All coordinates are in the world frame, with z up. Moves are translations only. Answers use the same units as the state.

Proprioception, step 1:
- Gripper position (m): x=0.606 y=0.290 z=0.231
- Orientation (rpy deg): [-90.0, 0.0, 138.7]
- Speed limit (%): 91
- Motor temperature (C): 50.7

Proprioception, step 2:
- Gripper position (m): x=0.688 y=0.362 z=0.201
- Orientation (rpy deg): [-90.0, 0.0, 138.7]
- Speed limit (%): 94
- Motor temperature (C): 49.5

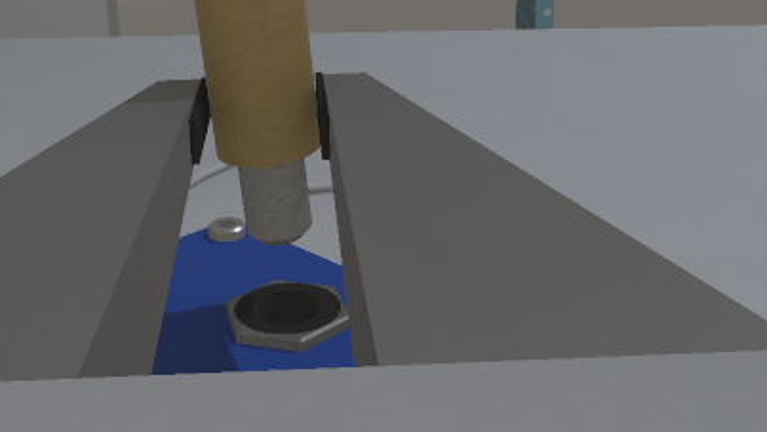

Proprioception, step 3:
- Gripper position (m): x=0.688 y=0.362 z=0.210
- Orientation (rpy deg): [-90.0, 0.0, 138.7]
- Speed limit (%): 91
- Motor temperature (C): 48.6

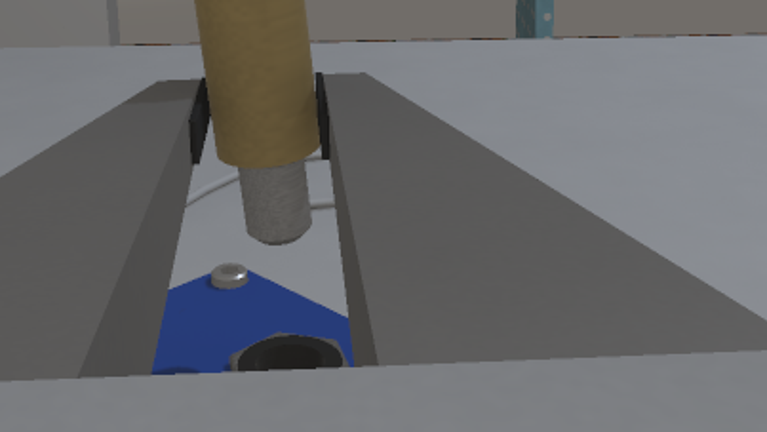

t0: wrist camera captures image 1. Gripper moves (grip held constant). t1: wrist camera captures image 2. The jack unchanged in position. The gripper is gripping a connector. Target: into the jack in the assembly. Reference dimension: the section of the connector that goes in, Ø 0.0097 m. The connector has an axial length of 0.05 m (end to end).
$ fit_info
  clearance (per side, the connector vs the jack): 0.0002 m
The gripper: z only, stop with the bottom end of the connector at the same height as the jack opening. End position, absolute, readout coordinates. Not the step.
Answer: x=0.688 y=0.362 z=0.191
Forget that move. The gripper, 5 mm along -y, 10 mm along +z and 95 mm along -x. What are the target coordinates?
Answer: x=0.593 y=0.357 z=0.220
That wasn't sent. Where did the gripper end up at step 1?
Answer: x=0.606 y=0.290 z=0.231
